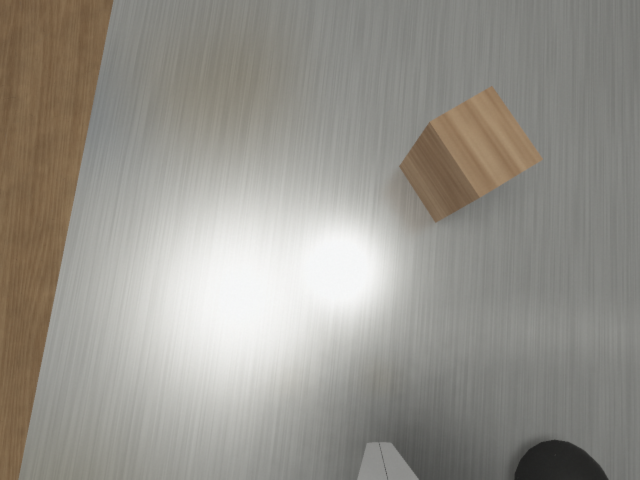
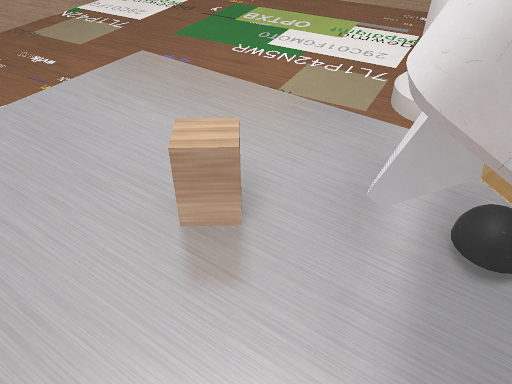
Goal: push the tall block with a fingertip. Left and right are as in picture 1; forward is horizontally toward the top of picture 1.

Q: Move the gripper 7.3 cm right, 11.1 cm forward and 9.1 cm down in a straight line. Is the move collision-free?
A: No.
